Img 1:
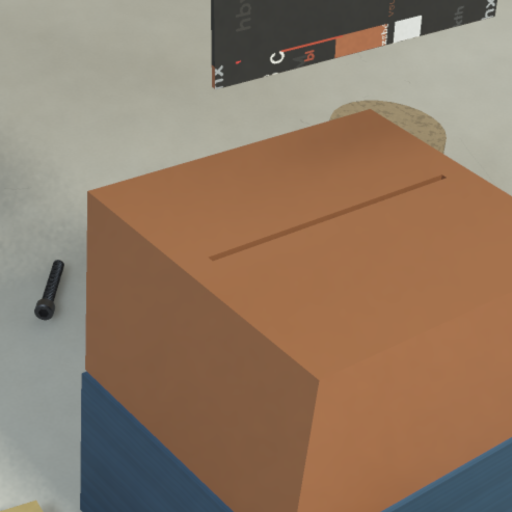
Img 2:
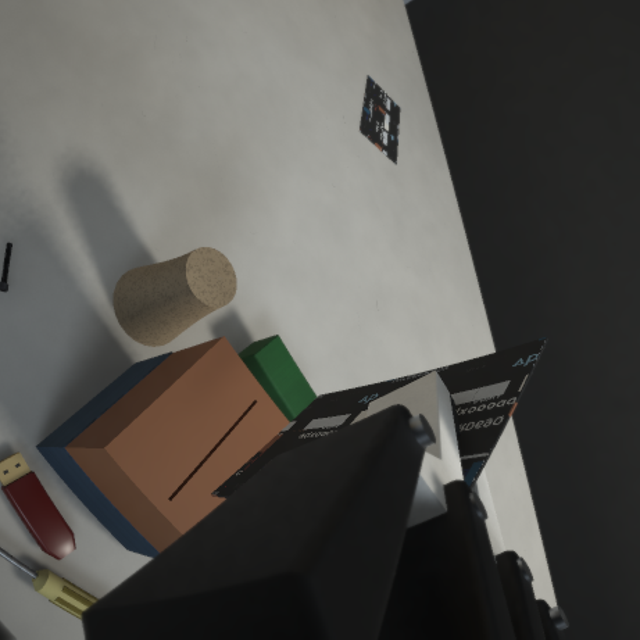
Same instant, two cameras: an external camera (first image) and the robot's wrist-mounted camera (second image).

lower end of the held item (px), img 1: (362, 50)
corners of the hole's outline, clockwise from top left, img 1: (213, 255), (438, 176), (443, 179), (218, 259)
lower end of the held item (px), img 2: (269, 442)
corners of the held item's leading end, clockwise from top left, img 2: (213, 491), (316, 397), (318, 399), (215, 493)
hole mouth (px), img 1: (336, 214)
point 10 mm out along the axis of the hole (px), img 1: (344, 162)
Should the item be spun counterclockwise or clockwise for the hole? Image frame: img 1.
Counterclockwise
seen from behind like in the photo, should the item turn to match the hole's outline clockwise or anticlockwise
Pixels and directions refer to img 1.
anticlockwise
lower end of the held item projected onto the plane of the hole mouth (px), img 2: (215, 447)
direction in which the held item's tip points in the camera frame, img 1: [-0.05, 0.77, 0.64]
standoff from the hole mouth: 30 mm
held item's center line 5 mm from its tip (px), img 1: (365, 19)
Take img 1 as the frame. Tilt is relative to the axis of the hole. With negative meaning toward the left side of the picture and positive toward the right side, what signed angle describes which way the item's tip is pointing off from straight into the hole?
+5°
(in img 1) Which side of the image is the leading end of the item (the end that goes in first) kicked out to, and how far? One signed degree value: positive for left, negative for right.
-5°
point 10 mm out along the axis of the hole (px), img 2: (232, 446)
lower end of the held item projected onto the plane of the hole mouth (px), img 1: (336, 214)
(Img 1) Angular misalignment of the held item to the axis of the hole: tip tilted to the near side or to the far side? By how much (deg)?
2° to the far side
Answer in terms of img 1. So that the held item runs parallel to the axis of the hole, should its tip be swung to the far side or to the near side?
near side
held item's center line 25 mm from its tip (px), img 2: (321, 438)
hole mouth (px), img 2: (215, 447)
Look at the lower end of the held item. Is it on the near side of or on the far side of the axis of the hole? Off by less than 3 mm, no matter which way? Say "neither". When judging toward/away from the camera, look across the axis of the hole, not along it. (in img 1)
neither
